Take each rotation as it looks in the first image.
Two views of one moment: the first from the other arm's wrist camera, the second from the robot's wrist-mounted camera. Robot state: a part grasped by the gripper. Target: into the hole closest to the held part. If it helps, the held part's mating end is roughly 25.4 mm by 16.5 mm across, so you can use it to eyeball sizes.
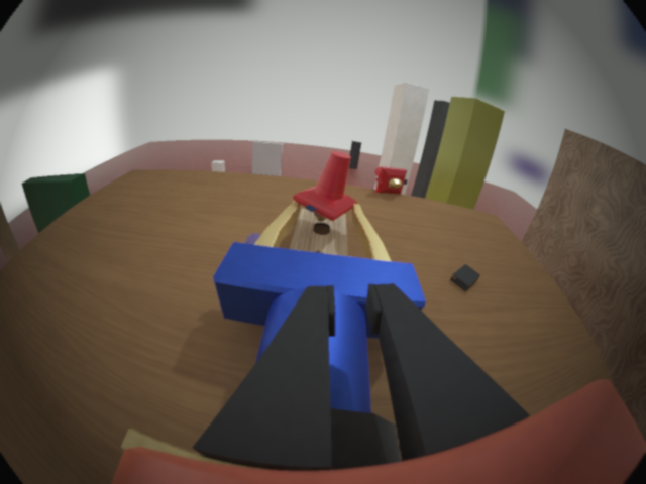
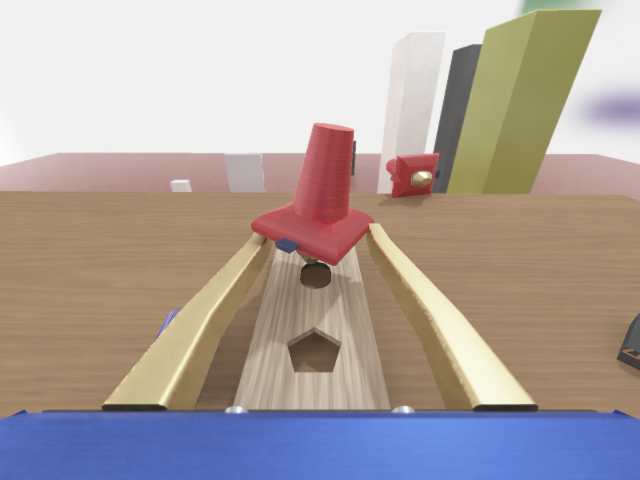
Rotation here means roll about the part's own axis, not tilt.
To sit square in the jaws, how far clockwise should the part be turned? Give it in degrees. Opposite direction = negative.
-28
